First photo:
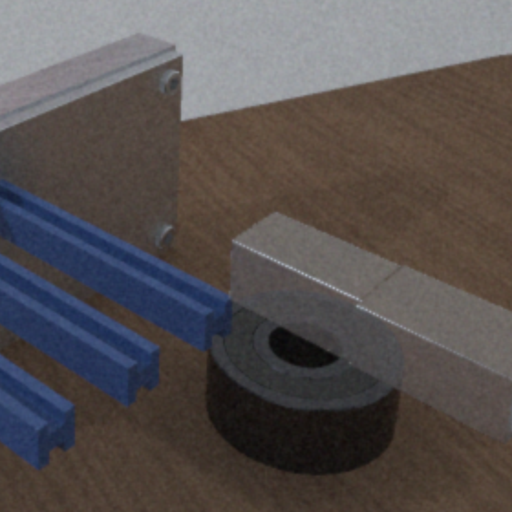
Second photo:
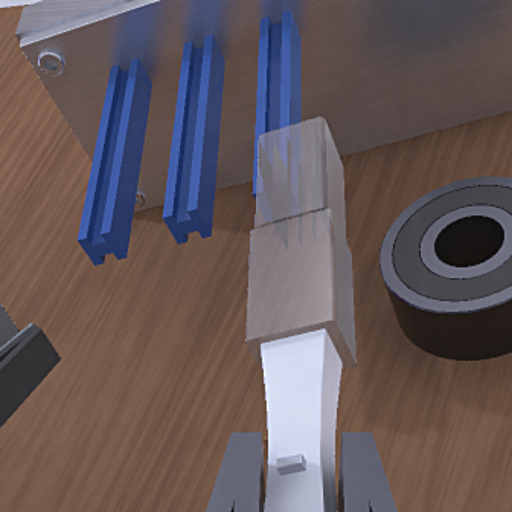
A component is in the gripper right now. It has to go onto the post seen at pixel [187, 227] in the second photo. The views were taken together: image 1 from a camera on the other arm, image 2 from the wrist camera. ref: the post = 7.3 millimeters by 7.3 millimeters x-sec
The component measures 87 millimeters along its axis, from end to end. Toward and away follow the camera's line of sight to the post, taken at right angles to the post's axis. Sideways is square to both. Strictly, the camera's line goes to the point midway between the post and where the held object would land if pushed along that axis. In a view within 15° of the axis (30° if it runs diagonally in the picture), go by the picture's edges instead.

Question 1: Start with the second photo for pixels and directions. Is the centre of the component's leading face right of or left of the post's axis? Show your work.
Leading end at (301, 152), post at (187, 227)
Gap along the axis ≈ 0.2 mm
Pushed straight on, it lands at (301, 151)
Its miss has a component of 110.1 px right
Scale that way ≈ 5.27 px/mm
Offset = 110.1 / 5.27 = 20.9 mm
=> Right
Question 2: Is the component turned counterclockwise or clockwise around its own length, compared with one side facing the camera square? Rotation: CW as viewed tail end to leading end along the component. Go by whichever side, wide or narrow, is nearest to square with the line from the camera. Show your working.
Across its leading end, its midline runs from (269, 161) to (334, 142)
Square to the camera, that would run from (267, 152) to (336, 152)
So it's rolled about 20° counterclockwise
=> Counterclockwise
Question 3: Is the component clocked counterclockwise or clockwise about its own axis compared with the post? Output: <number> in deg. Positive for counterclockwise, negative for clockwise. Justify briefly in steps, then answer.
Across its leading end, its midline runs from (269, 161) to (334, 142)
Matched to the post, that would run from (269, 161) to (334, 143)
So it's rolled about 1° counterclockwise
=> 1
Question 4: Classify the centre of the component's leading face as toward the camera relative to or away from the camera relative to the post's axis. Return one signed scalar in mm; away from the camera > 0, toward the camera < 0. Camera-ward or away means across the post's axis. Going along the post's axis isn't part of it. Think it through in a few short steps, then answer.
The second photo: leading end at (301, 152), post at (187, 227)
The first photo: leading end at (252, 255), post at (143, 376)
Let g be the gap along the axis, d the offset away from the second photo's camera, and s the offset to the right in the second photo
s ≈ 20.9 mm
In the second photo it looks -15.8 mm out along the axis: 0.68 g + 0.73 d - 0.06 s = -15.8
In the first photo it looks -26.6 mm across the axis (down is positive): 0.92 d - 0.39 s = -26.6
Solving: g = 0.1 mm, d = -20.1 mm
=> -20.1
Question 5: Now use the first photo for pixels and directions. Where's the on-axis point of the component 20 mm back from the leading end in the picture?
(356, 304)
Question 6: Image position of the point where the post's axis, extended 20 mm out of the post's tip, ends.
(248, 441)
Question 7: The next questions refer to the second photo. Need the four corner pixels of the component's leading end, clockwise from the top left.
(257, 134), (323, 114), (344, 169), (281, 187)
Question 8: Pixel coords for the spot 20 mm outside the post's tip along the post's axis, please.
(179, 301)
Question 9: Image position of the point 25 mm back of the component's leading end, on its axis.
(301, 249)
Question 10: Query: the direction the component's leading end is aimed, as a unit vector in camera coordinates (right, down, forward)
[0.00, -0.83, 0.56]
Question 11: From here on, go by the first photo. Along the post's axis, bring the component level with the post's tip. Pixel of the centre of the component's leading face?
(251, 255)
